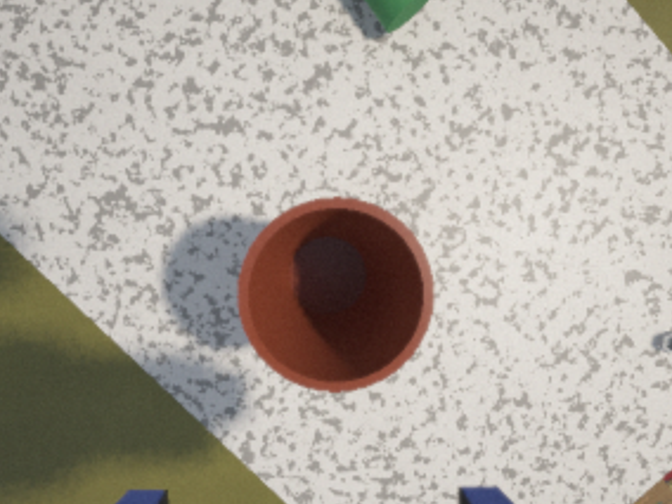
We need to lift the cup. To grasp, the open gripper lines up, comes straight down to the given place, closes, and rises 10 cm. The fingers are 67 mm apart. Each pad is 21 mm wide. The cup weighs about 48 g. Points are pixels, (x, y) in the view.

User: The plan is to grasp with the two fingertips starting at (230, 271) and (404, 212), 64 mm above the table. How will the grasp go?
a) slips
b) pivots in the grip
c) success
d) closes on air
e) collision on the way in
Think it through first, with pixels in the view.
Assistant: Way in: clear.
The fingers overlap it by 20 mm from their tips.
Width at the pads: 61 mm
Once gripped, the pads press on it about 10° from head-on.
Weight: about 48 g
Center of mass: (330, 283), 20 mm horizontally from the middle of where it's gripped
The pads can hold that.
Answer: c
